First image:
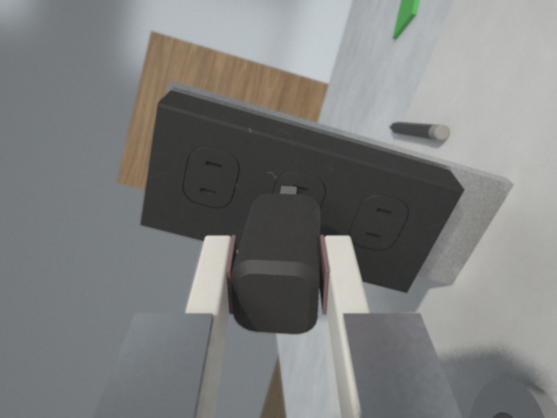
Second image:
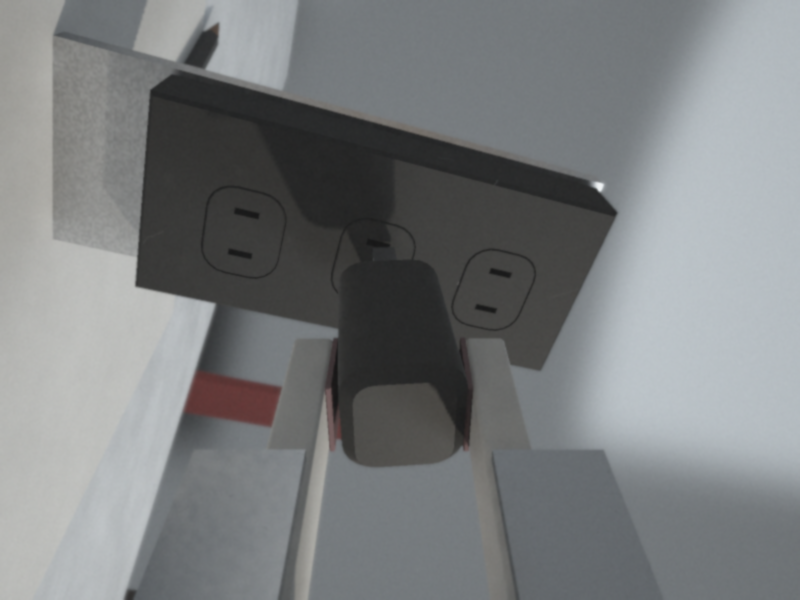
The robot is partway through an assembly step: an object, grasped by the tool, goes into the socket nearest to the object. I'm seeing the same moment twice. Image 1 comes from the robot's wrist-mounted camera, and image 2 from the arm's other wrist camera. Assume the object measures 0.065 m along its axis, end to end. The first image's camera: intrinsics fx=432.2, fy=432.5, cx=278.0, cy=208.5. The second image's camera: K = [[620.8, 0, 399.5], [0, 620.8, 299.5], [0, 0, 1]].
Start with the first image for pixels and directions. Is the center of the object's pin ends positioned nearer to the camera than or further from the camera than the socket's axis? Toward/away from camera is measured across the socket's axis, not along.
Nearer
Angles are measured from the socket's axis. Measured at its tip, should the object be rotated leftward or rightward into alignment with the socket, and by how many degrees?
Leftward, 3°
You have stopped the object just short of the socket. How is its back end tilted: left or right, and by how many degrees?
Left, 3°
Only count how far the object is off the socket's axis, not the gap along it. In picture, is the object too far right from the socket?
No
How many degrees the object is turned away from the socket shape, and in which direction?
16° counterclockwise
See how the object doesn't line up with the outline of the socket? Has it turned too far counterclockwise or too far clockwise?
counterclockwise
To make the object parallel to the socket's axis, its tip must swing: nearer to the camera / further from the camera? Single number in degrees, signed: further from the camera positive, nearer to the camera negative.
-1
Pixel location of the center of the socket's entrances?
(296, 201)
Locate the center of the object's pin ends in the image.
(288, 201)
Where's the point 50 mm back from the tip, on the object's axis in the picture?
(278, 272)
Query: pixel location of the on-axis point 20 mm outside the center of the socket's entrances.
(295, 226)
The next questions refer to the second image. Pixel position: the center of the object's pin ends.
(383, 268)
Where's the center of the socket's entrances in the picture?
(372, 263)
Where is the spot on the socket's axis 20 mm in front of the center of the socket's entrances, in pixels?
(373, 298)
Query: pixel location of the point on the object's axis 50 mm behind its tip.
(398, 378)
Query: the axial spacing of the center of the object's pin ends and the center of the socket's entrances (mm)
1.5 mm
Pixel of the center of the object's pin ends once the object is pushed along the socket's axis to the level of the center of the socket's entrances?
(383, 266)
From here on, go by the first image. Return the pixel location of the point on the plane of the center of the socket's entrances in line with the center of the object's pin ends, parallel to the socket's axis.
(288, 199)
